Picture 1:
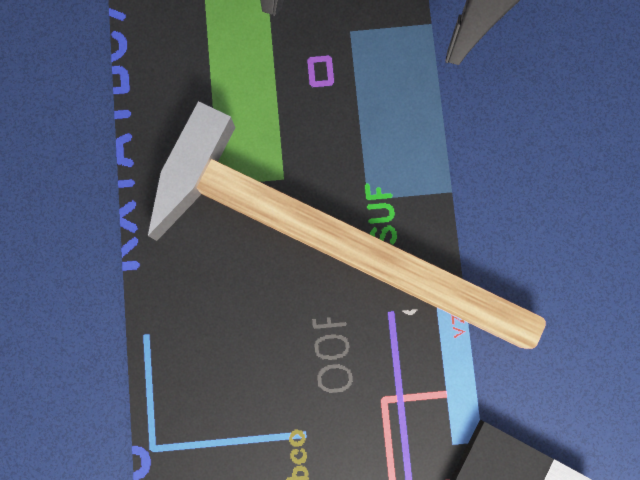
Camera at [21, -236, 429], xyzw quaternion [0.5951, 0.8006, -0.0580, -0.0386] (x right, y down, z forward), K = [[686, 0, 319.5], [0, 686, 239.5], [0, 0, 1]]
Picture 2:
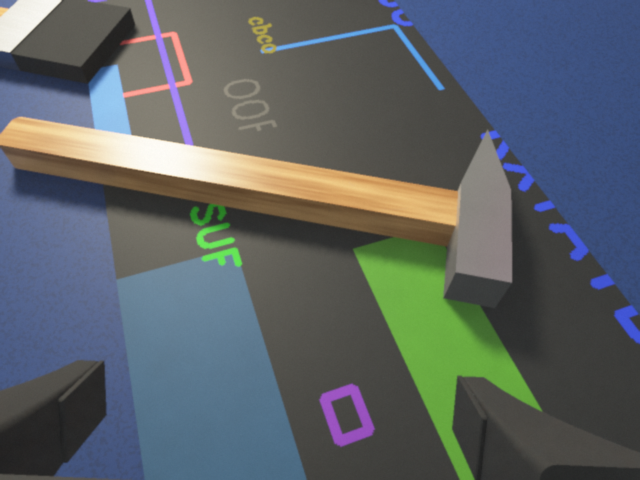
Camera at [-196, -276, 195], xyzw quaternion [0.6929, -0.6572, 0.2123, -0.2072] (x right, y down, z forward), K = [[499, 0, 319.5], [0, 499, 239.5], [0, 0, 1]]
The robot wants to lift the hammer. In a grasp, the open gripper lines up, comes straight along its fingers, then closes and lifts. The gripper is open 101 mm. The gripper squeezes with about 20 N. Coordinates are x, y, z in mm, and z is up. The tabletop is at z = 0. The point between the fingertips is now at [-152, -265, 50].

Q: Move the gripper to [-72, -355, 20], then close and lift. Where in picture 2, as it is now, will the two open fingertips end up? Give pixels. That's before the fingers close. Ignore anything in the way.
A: [389, 236] and [624, 246]

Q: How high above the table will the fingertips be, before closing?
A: 20 mm

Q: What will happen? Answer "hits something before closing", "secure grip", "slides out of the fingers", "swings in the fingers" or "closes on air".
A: secure grip
